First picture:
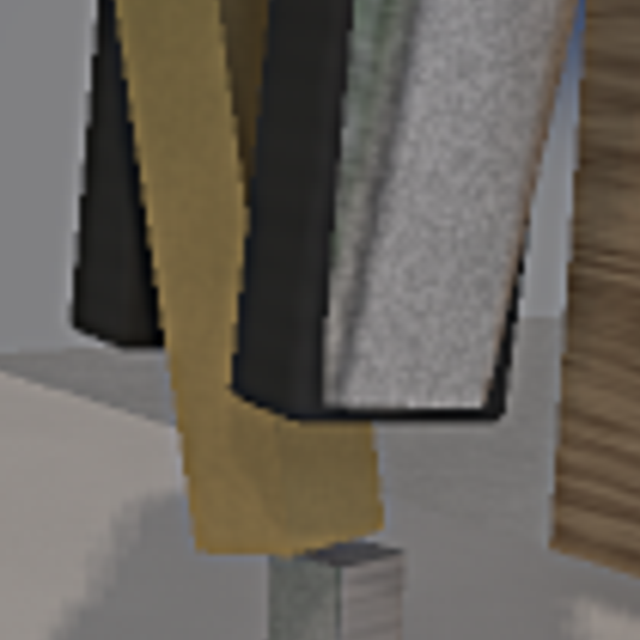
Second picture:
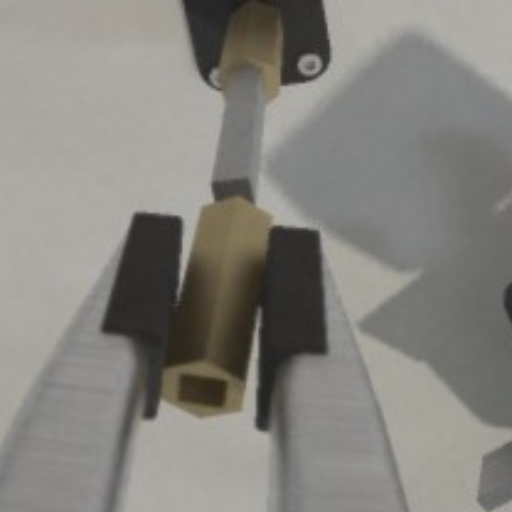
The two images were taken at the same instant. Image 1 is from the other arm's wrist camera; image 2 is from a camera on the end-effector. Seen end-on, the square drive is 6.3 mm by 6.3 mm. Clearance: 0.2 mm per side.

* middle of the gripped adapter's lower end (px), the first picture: (291, 527)
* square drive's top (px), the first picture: (338, 550)
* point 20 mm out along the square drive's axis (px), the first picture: (351, 236)
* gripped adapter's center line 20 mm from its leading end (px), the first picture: (248, 206)
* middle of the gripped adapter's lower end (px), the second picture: (236, 225)
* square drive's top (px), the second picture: (233, 196)
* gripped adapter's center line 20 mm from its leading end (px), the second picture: (217, 316)
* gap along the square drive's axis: 2.1 mm
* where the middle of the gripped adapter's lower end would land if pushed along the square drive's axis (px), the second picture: (236, 218)
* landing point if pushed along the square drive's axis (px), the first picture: (289, 560)
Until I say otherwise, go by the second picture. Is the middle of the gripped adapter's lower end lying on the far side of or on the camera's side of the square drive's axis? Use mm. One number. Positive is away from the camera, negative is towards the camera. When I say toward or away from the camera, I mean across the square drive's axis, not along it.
4.1
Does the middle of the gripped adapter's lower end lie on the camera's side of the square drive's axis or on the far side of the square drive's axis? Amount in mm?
4.1 mm to the far side
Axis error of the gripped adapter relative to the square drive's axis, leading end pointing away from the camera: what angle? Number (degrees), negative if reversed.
-9
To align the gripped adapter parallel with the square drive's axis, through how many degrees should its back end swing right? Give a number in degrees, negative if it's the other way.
3
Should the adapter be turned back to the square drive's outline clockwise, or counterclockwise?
counterclockwise
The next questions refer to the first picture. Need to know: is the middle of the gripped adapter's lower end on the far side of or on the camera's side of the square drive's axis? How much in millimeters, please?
2.9 mm to the camera's side
